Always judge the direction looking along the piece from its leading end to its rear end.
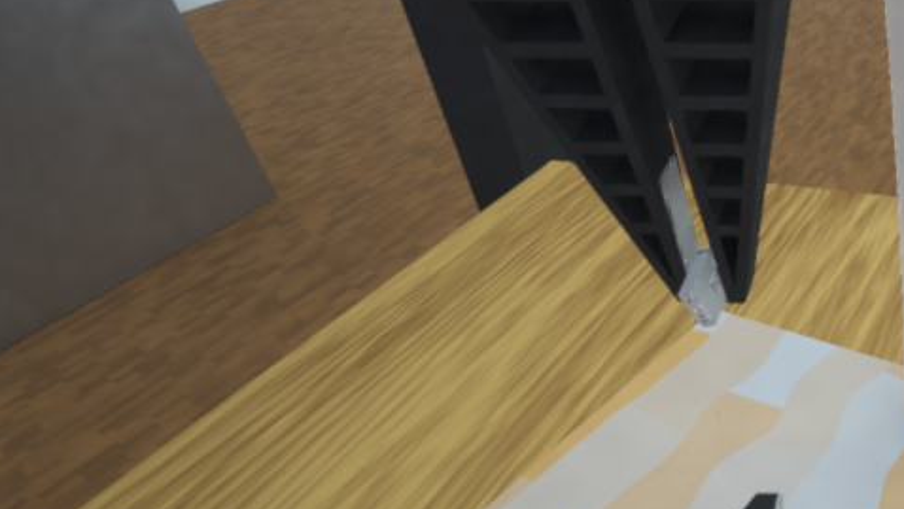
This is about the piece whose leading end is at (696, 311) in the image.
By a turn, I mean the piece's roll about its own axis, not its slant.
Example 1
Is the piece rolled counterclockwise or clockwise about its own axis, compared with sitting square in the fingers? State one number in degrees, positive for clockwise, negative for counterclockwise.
-20
